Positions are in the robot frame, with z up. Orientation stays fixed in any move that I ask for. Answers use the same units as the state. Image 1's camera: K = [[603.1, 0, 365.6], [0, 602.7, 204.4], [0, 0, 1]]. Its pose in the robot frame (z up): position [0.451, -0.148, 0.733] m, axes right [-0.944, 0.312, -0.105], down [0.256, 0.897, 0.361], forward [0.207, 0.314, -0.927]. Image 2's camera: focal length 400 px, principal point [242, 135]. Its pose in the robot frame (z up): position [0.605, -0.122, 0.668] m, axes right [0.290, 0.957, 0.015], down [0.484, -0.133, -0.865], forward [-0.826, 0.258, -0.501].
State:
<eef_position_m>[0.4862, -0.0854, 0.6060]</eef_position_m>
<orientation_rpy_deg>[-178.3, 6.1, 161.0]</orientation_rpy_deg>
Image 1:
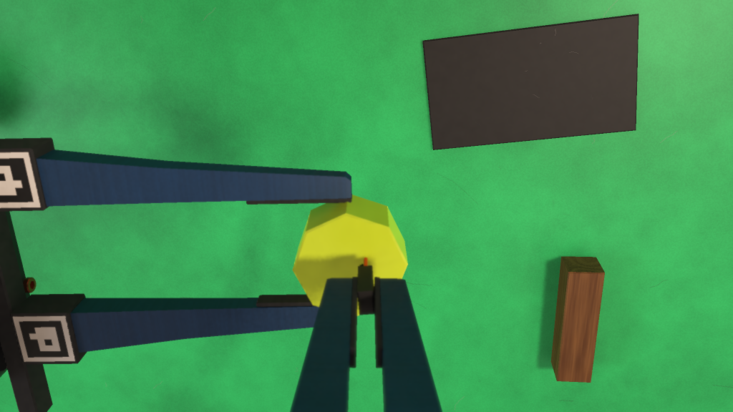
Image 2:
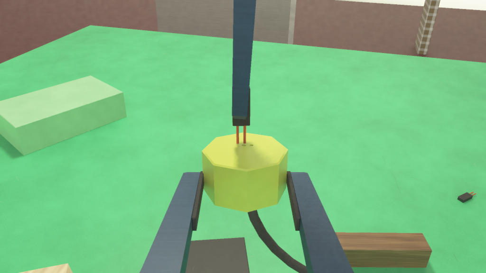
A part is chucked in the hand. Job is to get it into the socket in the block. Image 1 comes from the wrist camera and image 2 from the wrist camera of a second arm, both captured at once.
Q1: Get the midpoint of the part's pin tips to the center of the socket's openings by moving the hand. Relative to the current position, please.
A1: [0.0016, 0.0019, -0.0002]
